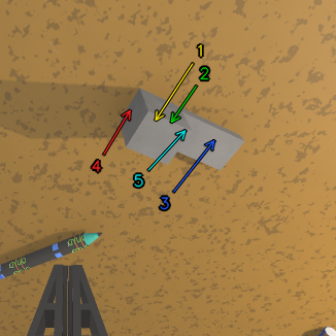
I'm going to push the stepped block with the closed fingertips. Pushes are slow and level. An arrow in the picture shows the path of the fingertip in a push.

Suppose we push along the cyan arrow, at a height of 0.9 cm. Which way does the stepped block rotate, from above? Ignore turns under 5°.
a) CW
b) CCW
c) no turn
b
